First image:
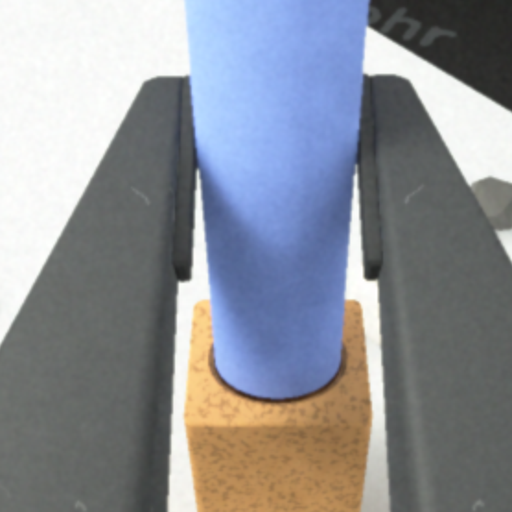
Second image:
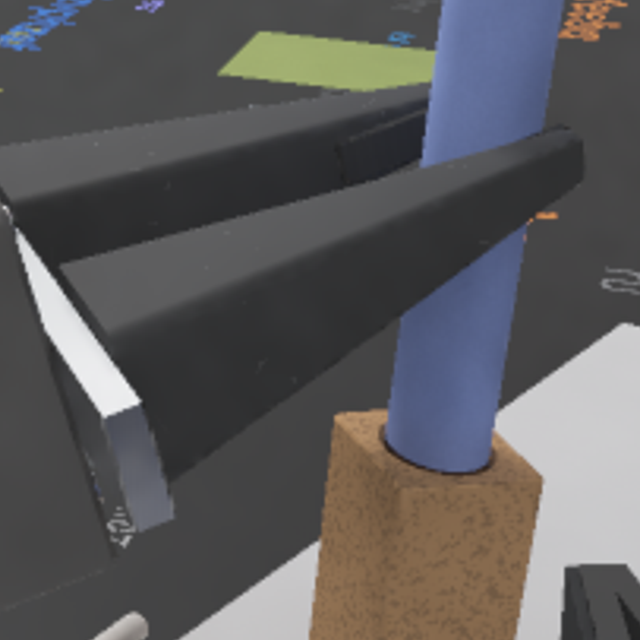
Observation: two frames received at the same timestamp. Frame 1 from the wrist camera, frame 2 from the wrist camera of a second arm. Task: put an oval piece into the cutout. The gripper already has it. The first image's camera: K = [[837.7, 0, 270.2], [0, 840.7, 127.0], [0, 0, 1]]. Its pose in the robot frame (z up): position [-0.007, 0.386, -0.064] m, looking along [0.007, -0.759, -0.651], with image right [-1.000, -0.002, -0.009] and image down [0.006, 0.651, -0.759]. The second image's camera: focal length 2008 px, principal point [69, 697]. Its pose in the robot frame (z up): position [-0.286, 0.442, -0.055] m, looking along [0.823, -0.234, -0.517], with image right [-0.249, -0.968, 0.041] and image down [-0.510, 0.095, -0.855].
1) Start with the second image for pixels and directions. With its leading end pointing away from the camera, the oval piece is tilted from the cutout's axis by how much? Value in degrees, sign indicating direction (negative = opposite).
+0.1
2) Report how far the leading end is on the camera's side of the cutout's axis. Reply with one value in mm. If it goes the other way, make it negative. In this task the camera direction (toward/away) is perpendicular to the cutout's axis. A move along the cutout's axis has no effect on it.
0.0
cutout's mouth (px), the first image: [277, 357]
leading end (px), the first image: [277, 356]
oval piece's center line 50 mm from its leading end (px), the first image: [276, 138]
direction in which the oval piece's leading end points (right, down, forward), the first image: [0.01, 0.76, 0.65]
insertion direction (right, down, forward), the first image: [0.01, 0.76, 0.65]
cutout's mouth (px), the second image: [436, 445]
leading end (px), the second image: [437, 444]
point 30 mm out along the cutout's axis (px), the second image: [462, 268]
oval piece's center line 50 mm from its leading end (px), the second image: [481, 140]
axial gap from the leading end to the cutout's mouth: 0.2 mm
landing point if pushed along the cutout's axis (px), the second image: [436, 445]
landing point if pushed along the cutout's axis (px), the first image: [277, 357]
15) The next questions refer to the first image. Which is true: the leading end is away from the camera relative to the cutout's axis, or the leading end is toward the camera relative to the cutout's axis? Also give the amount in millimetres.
0.0 mm
